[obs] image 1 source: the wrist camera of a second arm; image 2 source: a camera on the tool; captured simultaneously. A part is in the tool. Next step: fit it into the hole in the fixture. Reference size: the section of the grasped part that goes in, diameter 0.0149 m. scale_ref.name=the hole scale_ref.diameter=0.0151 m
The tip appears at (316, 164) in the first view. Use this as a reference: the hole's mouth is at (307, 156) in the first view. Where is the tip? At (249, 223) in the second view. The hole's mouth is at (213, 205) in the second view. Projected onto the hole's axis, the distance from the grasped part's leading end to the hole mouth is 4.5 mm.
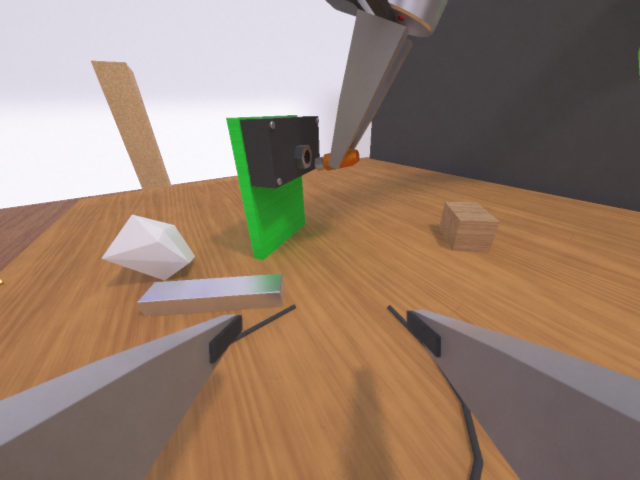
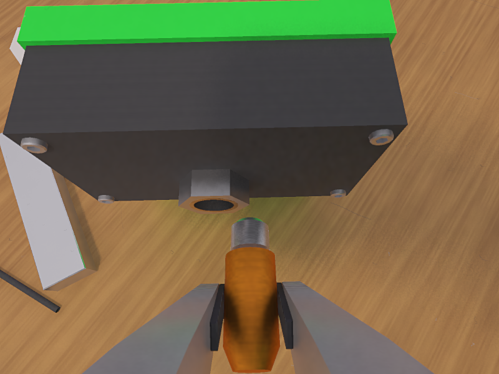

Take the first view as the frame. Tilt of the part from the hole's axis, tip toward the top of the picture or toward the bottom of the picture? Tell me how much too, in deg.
13° down
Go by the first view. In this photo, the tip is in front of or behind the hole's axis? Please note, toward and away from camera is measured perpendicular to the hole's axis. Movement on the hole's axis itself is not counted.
Behind
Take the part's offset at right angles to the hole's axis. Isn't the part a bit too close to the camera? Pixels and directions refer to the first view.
No
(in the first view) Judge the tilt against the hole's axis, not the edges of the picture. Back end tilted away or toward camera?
toward
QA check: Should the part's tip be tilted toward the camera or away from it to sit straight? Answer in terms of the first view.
The tip should be tilted 3° toward the camera.
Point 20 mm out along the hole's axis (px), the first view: (323, 157)
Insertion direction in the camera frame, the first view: [-0.92, -0.16, 0.35]
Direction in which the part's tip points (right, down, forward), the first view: [-0.89, 0.05, 0.46]
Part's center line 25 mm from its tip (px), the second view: (250, 286)
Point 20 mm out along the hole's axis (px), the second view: (213, 260)
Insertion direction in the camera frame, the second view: [-0.02, -0.93, 0.35]
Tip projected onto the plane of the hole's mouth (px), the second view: (249, 212)
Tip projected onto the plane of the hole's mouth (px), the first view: (312, 164)
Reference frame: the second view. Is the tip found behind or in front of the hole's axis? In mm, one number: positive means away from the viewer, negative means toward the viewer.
10.1
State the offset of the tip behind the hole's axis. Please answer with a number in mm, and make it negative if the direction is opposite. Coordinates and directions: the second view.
10.1
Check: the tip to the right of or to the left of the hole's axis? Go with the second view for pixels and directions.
Right
